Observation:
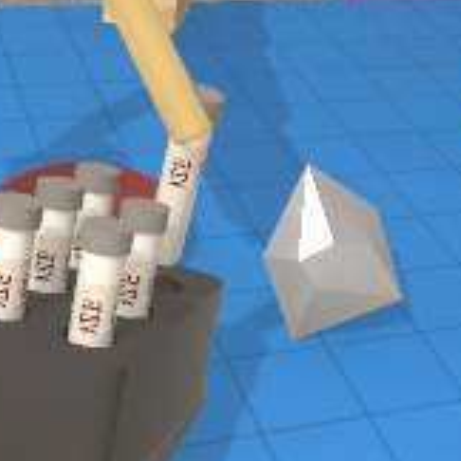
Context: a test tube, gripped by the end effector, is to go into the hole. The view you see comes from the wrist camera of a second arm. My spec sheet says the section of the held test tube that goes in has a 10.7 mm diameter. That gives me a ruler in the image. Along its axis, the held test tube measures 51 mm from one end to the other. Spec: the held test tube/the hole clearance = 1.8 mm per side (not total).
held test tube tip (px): (161, 256)
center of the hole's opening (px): (160, 283)
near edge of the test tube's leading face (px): (159, 264)
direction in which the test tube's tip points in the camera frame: [-0.25, 0.88, 0.41]
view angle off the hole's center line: 71 degrees
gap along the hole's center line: 8 mm
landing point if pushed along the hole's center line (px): (156, 283)
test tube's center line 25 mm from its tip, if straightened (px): (176, 172)
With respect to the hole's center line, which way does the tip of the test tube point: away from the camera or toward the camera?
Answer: away
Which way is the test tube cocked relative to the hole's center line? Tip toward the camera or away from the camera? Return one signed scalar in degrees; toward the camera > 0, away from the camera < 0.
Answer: -11
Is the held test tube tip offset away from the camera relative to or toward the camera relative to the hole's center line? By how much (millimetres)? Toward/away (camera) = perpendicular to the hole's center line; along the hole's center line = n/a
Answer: Can't tell exactly from this view: somewhere between 9 mm toward and 1 mm away. A closer look or another angle would help.
